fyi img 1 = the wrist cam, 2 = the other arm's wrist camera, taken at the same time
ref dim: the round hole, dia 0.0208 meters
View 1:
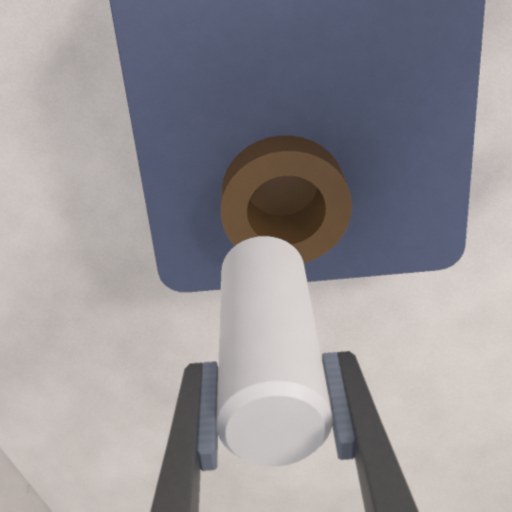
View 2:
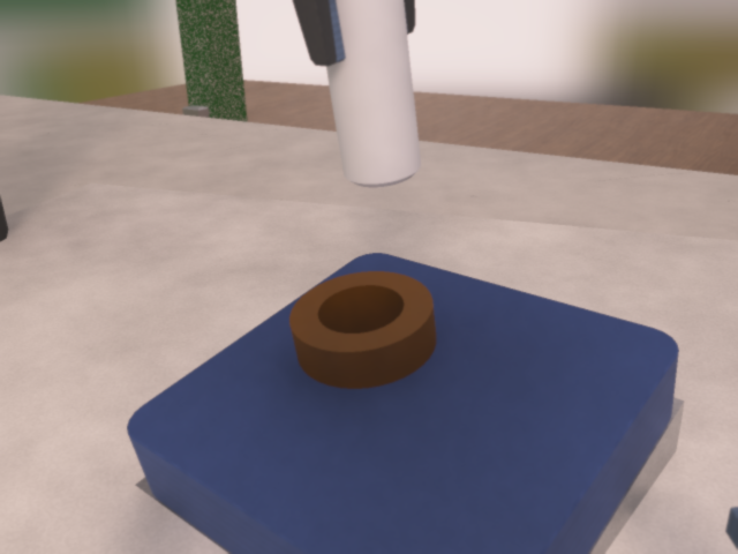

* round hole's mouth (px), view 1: (286, 211)
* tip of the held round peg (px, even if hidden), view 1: (262, 267)
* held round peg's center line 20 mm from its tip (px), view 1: (267, 336)
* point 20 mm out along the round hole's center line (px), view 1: (293, 254)
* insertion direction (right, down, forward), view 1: [-0.04, -0.40, 0.92]
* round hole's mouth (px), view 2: (360, 308)
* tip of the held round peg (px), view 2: (383, 173)
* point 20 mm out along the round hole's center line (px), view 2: (348, 234)
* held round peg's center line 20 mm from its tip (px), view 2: (370, 82)
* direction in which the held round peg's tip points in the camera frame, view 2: [0.13, 0.86, 0.50]
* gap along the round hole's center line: 32.6 mm
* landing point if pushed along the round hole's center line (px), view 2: (399, 299)
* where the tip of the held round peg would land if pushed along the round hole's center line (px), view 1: (256, 193)
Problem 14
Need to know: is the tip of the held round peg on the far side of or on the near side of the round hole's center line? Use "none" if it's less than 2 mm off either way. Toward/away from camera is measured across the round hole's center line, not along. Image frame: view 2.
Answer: none
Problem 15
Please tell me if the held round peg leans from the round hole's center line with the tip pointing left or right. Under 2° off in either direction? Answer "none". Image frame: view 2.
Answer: none
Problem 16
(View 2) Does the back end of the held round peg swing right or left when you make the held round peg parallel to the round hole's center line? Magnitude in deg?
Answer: 0°
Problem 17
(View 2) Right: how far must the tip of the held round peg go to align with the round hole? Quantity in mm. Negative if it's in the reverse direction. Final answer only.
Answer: -9.5
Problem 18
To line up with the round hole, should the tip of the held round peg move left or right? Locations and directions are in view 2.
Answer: left
